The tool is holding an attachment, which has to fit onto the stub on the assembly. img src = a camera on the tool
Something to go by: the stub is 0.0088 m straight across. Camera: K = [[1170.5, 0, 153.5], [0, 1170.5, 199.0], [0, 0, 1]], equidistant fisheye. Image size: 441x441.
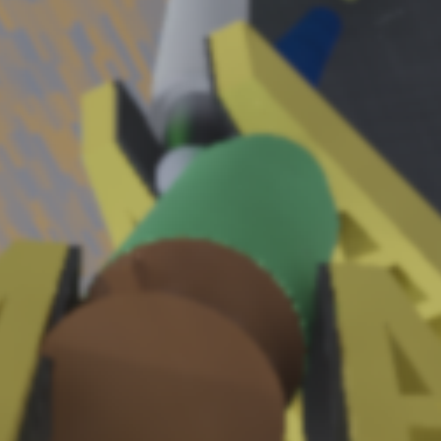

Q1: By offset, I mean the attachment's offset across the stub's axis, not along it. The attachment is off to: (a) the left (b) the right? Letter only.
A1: b
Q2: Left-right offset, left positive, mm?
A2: -8.6 mm
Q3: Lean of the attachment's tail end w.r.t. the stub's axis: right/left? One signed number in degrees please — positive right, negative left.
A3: -8.7
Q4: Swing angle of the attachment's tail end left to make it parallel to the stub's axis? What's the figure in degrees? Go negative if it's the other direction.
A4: -8.7
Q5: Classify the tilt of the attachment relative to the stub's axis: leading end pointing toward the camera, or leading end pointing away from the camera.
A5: Away
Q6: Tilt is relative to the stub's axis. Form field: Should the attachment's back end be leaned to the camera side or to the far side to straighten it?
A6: The back end should be leaned 11.5° to the far side.
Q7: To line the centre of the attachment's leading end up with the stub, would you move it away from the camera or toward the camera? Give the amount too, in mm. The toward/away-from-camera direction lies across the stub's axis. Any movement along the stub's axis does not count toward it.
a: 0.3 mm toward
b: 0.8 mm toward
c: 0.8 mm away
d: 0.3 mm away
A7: b
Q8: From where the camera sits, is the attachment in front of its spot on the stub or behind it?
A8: behind
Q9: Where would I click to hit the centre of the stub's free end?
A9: [193, 179]
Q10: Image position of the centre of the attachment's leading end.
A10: [264, 199]
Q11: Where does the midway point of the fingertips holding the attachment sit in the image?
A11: [194, 322]
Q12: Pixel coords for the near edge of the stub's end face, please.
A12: [193, 146]
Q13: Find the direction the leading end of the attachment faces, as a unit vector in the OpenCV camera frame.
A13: [0.22, -0.26, 0.94]
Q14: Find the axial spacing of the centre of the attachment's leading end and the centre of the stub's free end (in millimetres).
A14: 3.3
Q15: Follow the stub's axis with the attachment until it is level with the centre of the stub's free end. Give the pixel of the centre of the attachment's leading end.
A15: [263, 187]
